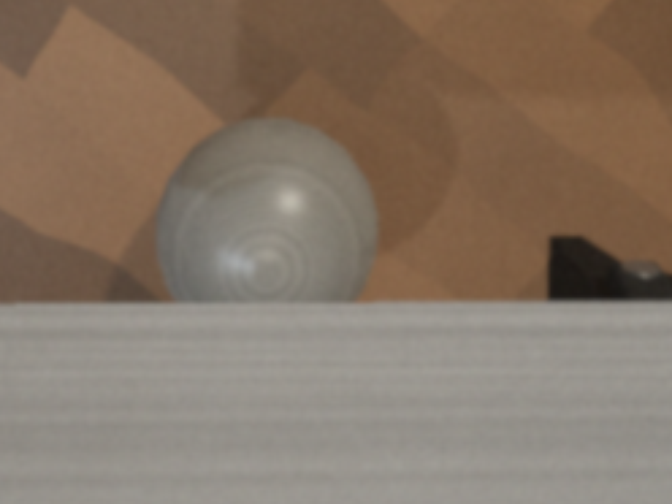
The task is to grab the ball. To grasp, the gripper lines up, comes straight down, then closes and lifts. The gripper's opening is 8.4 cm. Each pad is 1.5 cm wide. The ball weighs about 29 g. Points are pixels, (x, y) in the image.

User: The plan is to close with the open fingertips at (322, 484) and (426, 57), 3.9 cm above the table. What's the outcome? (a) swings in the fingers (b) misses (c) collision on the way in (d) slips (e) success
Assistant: d
